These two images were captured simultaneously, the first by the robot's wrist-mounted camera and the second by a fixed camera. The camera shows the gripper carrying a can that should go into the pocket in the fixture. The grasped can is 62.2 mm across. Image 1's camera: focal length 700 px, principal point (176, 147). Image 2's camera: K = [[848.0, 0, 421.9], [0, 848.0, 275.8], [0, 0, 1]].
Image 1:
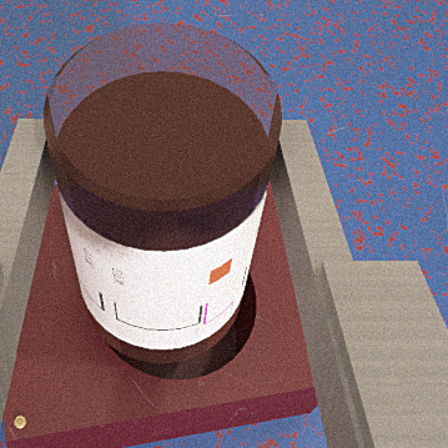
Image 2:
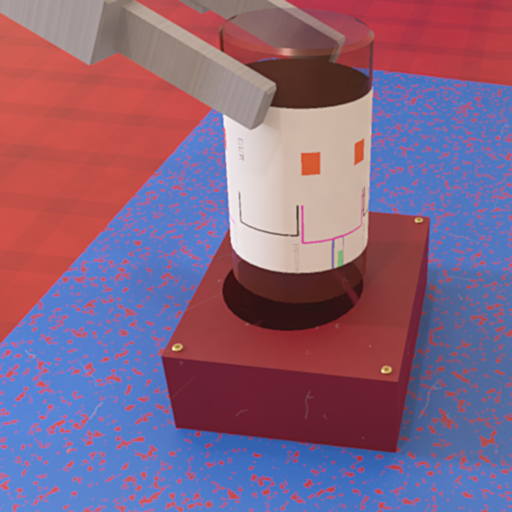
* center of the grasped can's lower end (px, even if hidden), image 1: (162, 286)
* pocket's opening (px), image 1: (175, 296)
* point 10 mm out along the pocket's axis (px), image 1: (178, 285)
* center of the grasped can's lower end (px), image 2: (300, 268)
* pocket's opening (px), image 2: (293, 284)
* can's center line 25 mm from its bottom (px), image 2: (299, 222)
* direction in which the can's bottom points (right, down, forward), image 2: [-0.07, 0.85, 0.53]
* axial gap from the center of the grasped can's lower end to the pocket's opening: 5.8 mm
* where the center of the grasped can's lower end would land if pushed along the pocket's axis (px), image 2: (301, 278)
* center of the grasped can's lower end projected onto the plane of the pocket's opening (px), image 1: (161, 292)
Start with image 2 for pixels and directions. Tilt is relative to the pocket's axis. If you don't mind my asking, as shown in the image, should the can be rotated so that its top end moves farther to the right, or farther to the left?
Its top end should move 3° farther to the left.
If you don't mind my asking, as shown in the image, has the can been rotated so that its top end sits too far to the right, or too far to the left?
Its top end sits 3° too far to the right.
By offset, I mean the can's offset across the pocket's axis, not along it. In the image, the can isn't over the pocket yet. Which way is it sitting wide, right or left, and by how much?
Right, 3.7 mm
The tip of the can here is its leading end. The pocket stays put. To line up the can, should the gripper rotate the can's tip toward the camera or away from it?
Rotate the tip 5° away from the camera.
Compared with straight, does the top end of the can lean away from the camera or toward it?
away
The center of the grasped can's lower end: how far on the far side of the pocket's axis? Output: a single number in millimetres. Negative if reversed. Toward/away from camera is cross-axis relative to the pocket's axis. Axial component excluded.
4.4
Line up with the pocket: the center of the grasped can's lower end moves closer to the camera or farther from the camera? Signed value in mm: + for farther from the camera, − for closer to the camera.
-4.4
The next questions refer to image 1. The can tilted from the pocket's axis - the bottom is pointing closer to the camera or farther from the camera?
farther
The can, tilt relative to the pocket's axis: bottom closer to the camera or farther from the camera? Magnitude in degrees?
2 deg farther
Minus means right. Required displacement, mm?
-5.8 mm
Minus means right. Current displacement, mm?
5.8 mm
